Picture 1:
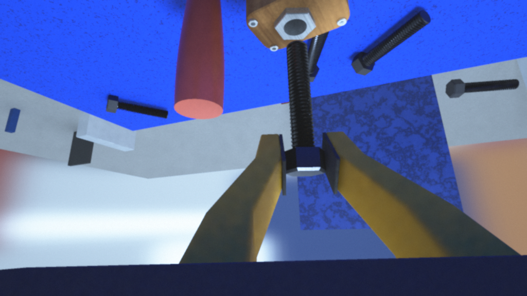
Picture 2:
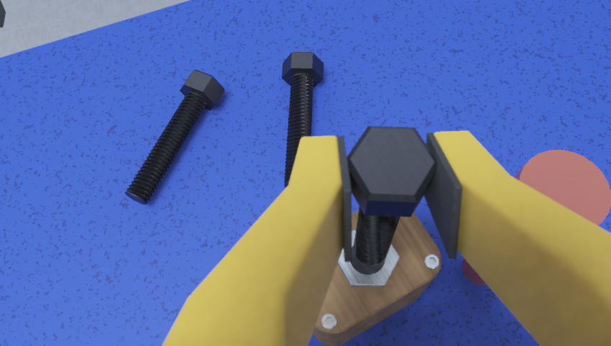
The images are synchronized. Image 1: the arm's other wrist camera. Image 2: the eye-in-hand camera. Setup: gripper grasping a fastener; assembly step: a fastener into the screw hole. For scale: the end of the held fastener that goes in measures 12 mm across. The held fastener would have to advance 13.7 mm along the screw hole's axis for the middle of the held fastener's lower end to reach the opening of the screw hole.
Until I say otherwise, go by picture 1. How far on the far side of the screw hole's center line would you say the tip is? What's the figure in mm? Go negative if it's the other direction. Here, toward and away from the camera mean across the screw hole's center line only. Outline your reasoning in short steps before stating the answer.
Picture 1: tip at [296, 46], screw hole at [295, 27]
Picture 2: tip at [370, 249], screw hole at [367, 256]
Let g be the gap along the axis, d the offset away from picture 1's camera, and s the offset to the right in picture 1
s ≈ 0.0 mm
In picture 1 it looks 9.7 mm out along the axis: 0.76 g + 0.65 d = 9.7
In picture 2 it looks 2.6 mm out along the axis: 0.26 g + 0.88 d - 0.4 s = 2.6
Solving: g = 13.7 mm, d = -1.1 mm
Answer: -1.1
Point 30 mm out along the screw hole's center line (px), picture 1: [298, 73]
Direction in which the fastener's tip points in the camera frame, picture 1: [-0.03, -0.96, 0.26]
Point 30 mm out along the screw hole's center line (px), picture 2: [373, 232]
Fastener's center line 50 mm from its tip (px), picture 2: [383, 195]
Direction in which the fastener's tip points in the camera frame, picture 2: [0.04, 0.42, 0.91]
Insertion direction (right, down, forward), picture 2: [0.04, 0.40, 0.91]
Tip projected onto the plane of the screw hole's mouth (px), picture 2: [367, 259]
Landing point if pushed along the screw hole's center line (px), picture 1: [295, 26]
